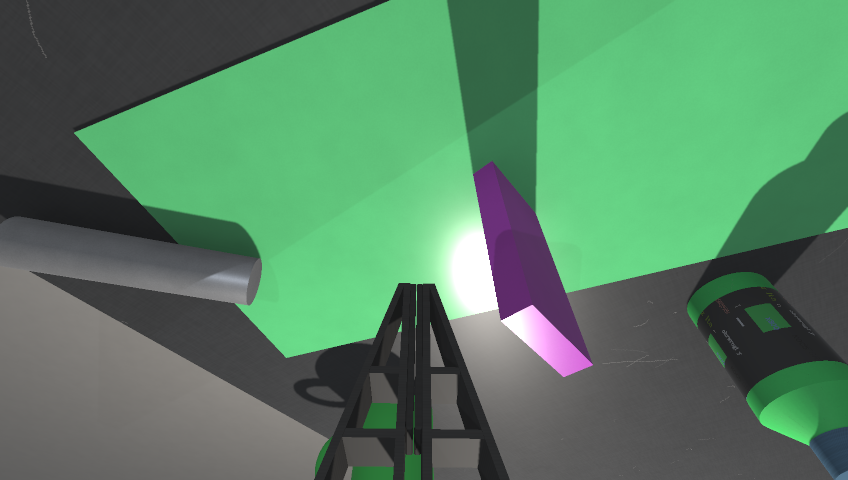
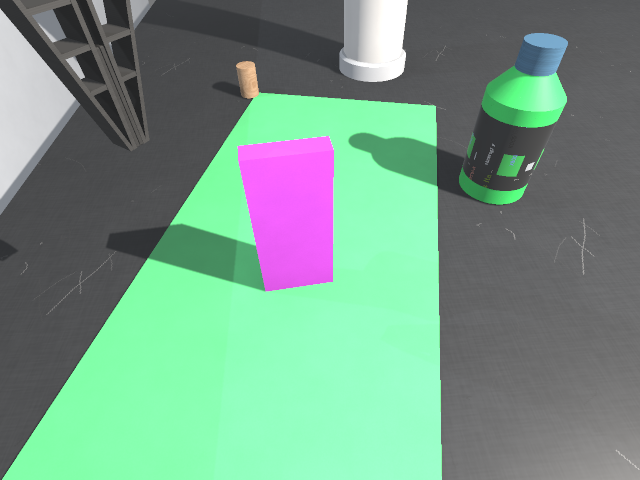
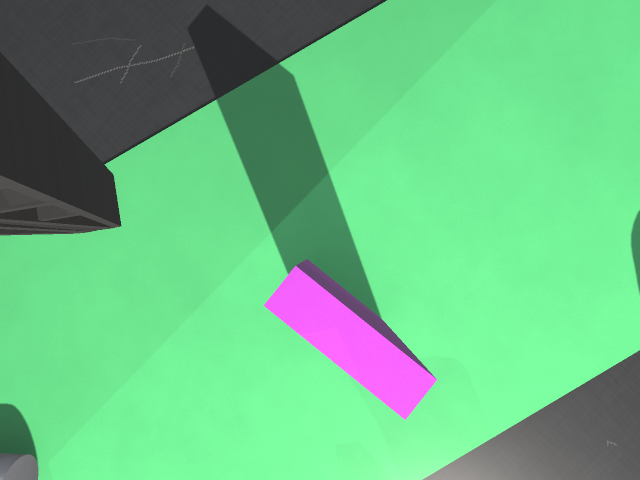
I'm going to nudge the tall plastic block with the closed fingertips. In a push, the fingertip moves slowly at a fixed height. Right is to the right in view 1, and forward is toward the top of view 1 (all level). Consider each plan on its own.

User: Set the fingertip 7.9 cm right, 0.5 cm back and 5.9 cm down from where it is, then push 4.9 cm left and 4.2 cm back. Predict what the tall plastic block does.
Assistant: It starts to tip over.

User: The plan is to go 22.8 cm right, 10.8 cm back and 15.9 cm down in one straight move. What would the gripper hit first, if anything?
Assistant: The tall plastic block

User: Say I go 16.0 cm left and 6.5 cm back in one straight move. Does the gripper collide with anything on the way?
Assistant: No

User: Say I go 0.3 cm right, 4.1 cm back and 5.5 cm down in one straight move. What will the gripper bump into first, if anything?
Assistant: Nothing
